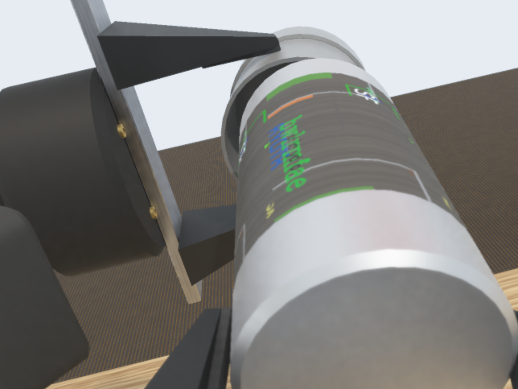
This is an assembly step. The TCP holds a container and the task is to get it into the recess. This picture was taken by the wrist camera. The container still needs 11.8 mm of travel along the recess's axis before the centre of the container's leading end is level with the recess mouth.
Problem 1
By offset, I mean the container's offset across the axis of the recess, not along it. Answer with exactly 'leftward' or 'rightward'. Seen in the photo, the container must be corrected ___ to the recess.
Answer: leftward
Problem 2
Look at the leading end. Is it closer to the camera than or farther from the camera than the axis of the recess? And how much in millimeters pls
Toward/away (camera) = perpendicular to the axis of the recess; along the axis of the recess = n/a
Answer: closer, 5 mm
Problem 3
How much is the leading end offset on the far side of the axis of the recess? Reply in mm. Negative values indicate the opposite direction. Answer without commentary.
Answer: -5
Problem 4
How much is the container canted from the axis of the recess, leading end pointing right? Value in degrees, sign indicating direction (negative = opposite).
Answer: -4
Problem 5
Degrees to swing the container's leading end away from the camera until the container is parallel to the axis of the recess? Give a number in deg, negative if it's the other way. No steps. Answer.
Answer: +5
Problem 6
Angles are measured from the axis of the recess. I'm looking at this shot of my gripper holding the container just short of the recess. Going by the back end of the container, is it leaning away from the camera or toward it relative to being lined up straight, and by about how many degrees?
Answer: Away from the camera, 5°
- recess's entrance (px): [302, 142]
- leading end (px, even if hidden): [319, 138]
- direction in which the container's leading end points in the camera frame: [-0.12, -0.58, 0.80]
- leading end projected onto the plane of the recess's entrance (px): [318, 128]
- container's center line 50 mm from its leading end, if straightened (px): [324, 193]
